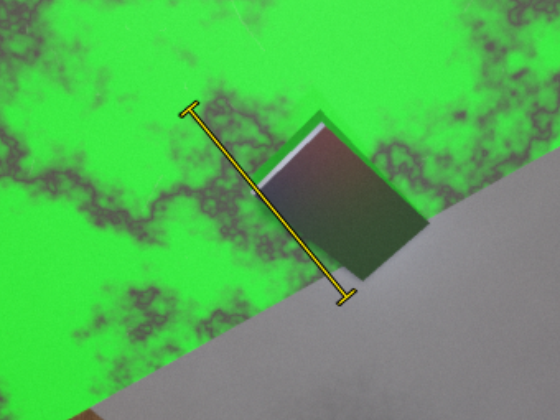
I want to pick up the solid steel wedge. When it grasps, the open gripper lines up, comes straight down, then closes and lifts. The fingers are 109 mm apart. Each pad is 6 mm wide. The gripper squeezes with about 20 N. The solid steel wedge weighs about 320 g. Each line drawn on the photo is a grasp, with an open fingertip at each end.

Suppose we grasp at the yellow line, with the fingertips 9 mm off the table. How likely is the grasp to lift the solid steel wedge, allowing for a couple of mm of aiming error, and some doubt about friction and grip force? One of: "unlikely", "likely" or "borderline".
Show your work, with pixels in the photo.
Open fingertips: [189, 109] and [346, 297]
Way in: clear.
The fingers overlap it by 16 mm from their tips.
They meet a corner or a slope.
That's too steep for friction to hold.
Answer: unlikely
